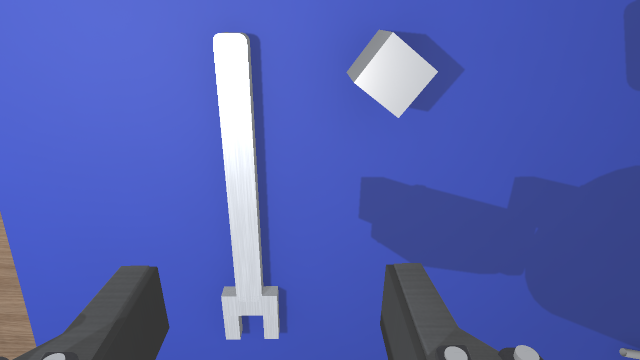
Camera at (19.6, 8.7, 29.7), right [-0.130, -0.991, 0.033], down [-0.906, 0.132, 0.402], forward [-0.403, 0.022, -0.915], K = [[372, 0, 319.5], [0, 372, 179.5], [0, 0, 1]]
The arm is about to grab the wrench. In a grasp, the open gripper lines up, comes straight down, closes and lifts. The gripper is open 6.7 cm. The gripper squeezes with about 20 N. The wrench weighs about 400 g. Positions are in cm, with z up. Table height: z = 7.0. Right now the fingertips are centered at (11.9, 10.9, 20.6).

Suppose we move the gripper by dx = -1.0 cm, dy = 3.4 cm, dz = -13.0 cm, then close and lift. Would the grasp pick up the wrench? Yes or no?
Yes

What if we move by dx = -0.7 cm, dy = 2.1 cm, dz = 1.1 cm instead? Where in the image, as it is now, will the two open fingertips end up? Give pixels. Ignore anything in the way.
(88, 353) and (321, 349)

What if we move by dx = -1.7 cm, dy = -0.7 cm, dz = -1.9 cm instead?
(215, 294) and (394, 292)
